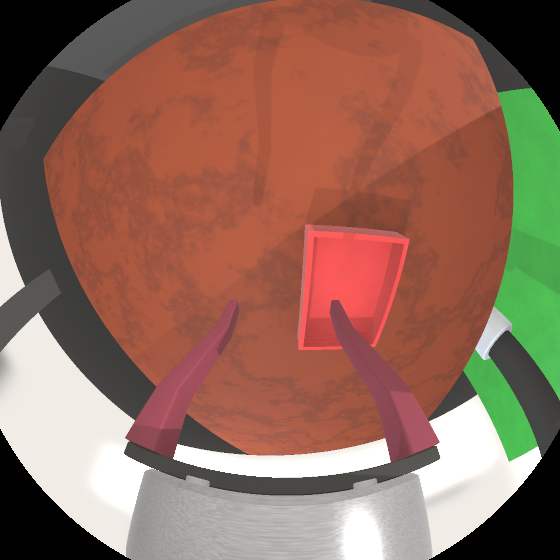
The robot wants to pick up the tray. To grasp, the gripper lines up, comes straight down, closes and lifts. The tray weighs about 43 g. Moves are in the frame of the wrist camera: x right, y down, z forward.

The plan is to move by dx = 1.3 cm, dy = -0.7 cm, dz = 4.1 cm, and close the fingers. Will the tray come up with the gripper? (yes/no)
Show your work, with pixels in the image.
Open fingertips: [264, 291] and [332, 291]
Their height above the table: 0.5 cm
Way in: clear.
The fingers overlap it by 1.5 cm from their tips.
Width at the pads: 0.3 cm
Once gripped, the pads press on it head-on.
Weight: about 43 g
Center of mass: [347, 292], 3.6 cm horizontally from the middle of where it's gripped
The pads can hold that.
Answer: yes
